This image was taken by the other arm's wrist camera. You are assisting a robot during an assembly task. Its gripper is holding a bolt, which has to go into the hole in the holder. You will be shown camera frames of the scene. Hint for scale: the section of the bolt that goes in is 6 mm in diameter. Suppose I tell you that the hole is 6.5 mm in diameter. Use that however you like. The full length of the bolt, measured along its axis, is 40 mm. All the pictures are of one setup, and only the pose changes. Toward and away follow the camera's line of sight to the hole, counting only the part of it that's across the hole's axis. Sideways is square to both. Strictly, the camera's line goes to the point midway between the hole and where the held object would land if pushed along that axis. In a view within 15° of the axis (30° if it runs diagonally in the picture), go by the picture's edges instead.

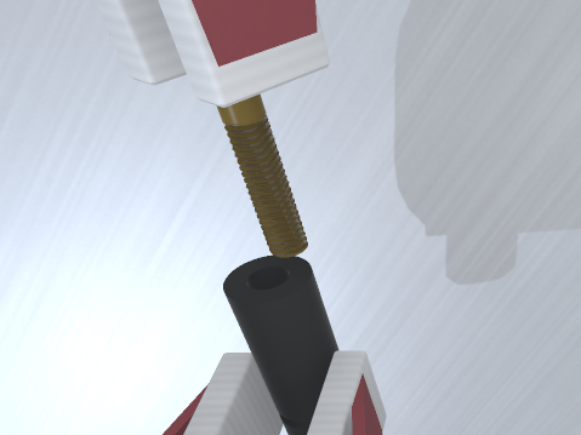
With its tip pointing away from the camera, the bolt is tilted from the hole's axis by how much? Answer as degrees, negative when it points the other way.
0

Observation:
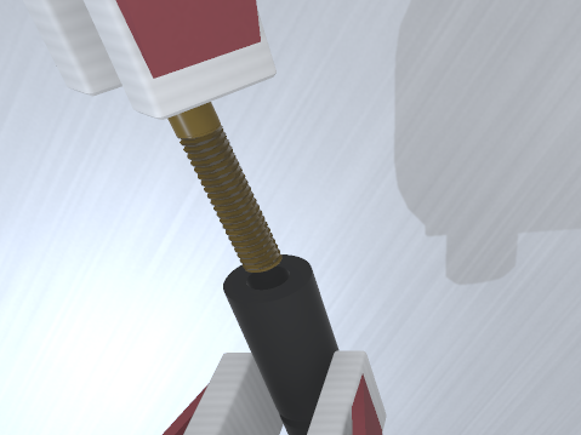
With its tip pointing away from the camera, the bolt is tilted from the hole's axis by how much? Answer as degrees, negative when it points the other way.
-4
